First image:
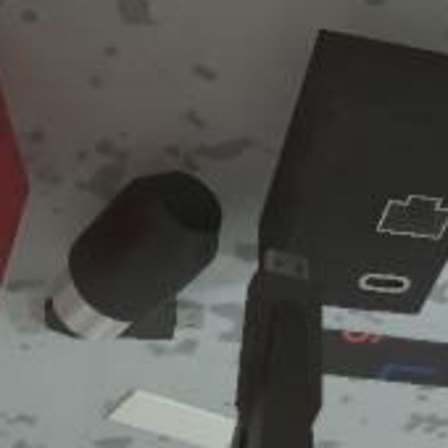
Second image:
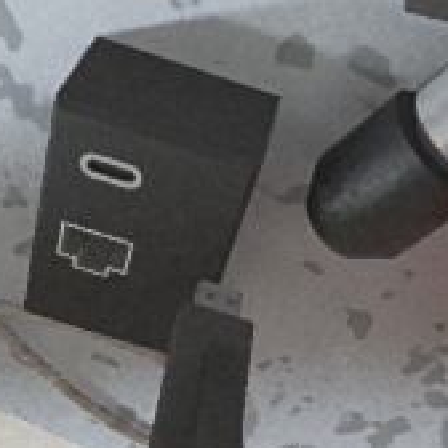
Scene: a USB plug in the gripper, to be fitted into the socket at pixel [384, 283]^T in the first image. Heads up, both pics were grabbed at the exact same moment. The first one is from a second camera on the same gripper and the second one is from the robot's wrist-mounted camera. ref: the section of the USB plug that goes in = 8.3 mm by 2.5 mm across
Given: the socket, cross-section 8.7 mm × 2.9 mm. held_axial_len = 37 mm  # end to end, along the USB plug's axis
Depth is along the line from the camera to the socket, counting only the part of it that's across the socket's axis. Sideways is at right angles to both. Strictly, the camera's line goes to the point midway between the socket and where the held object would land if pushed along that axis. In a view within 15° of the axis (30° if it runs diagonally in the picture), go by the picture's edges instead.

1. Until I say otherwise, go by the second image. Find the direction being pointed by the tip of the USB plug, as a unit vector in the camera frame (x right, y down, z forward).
[0.04, -0.63, 0.78]

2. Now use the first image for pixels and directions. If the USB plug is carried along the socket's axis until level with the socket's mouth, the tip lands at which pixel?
(285, 228)

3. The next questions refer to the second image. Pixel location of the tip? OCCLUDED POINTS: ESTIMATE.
(220, 289)

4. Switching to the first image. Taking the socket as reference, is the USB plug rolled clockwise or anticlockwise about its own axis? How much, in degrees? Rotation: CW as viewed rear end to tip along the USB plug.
clockwise, 6 deg

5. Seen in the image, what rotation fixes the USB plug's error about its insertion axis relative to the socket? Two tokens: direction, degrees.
anticlockwise 6

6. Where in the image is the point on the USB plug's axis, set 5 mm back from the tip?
(285, 277)

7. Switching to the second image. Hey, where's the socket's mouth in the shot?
(111, 171)

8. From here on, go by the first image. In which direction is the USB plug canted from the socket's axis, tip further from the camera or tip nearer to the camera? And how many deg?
further, 3 deg

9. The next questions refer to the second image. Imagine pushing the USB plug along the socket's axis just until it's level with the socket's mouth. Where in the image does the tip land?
(228, 261)

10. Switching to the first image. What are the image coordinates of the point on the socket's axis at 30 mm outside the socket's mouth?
(406, 414)

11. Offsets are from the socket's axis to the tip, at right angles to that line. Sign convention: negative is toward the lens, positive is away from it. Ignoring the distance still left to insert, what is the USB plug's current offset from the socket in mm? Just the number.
-19.8

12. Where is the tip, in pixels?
(287, 257)

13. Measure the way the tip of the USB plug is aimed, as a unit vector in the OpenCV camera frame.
[-0.04, -0.60, 0.80]

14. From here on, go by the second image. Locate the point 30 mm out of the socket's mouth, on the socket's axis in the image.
(46, 295)
